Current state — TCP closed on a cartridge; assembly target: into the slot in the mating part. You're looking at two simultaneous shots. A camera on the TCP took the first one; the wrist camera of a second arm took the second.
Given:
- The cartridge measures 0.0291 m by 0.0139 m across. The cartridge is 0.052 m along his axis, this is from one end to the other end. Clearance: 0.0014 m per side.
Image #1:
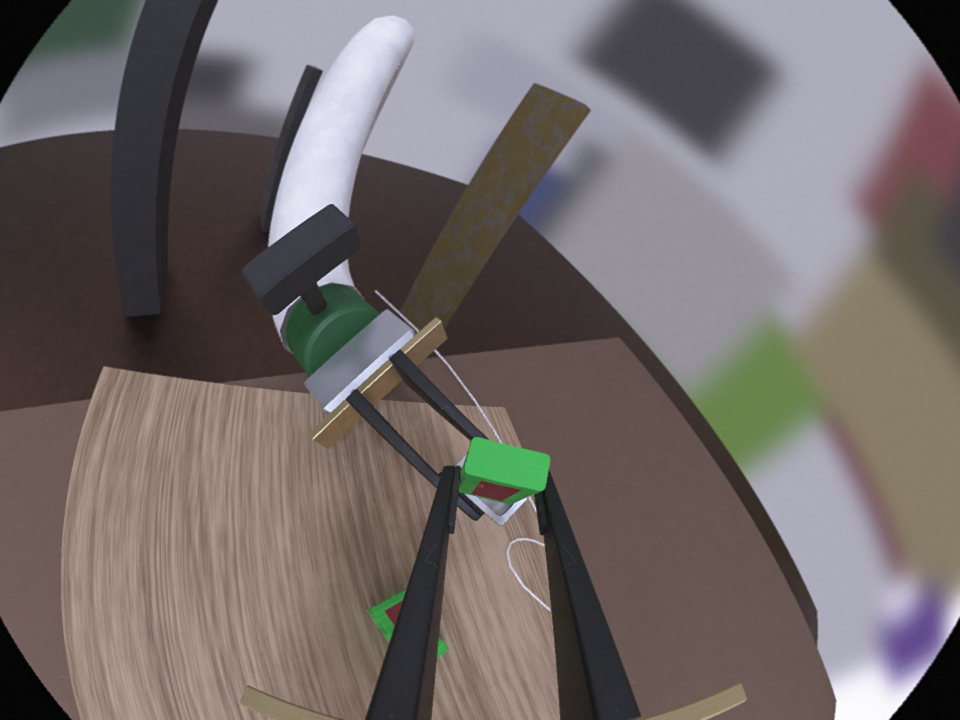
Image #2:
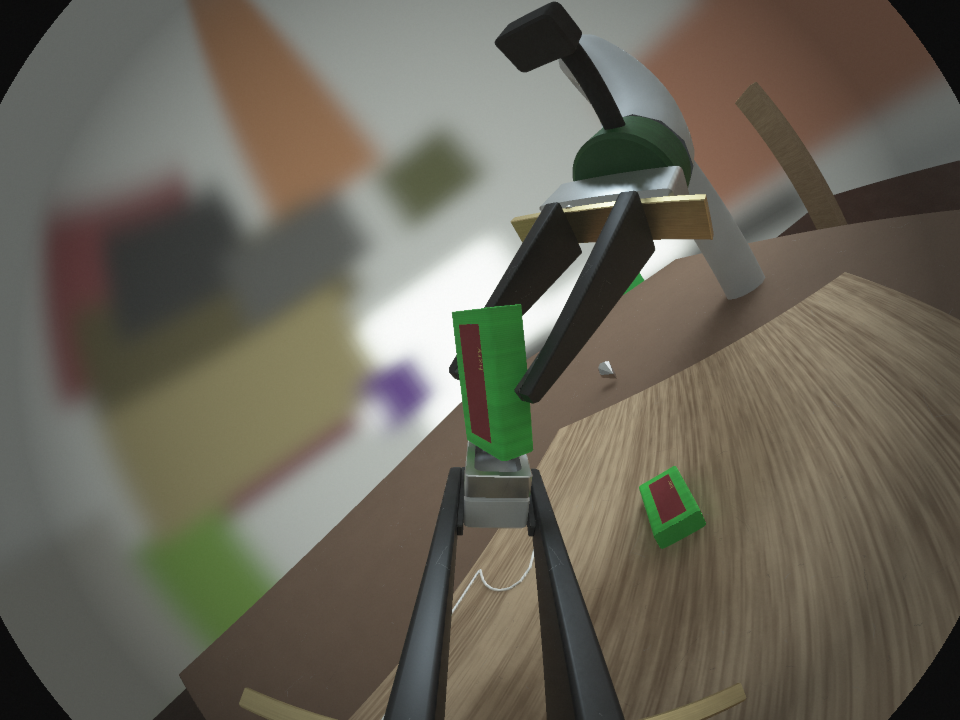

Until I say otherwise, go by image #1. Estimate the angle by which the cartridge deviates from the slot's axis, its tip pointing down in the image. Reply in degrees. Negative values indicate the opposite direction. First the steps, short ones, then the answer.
Tip at x=487, y=485
50 mm back along its center line: x=507, y=465
If it were straight, that would be at x=491, y=477
The difference has a component of 11.8 px up in the image
At about 2.8 px/mm, that's 11.8 / 2.8 = 4.2 mm
Its tail end leans asin(4.2 / 50) = 5° that way, so its tip points down in the image
Final answer: 5
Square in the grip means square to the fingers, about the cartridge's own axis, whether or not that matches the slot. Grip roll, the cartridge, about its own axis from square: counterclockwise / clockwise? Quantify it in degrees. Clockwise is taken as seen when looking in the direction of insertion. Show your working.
Across its tip, its midline runs from x=459, y=477 to x=516, y=491
Square in the fingers, that would run from x=458, y=483 to x=516, y=486
So it's rolled about 12° clockwise
Final answer: 12 degrees clockwise
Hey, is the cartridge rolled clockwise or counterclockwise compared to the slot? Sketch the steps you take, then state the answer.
Across its tip, its midline runs from x=459, y=477 to x=516, y=491
Matched to the slot, that would run from x=466, y=465 to x=509, y=504
So it's rolled about 29° counterclockwise
Final answer: Counterclockwise
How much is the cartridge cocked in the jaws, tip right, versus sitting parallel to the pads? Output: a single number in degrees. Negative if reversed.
-6
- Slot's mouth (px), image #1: x=488, y=485
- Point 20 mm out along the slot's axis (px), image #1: x=489, y=482
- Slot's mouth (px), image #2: x=496, y=452
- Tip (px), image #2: x=498, y=444
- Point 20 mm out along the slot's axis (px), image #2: x=499, y=403
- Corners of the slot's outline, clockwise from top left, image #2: x=475, y=435, x=514, y=436, x=522, y=471, x=474, y=471
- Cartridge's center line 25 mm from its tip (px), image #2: x=491, y=381
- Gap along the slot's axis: 3.1 mm
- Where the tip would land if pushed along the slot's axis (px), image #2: x=497, y=452
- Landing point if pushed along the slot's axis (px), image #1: x=487, y=485
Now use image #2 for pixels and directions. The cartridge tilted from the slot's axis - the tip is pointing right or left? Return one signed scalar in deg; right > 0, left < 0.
8
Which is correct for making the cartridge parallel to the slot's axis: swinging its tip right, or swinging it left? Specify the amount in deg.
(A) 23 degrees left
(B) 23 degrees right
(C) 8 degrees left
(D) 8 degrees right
C
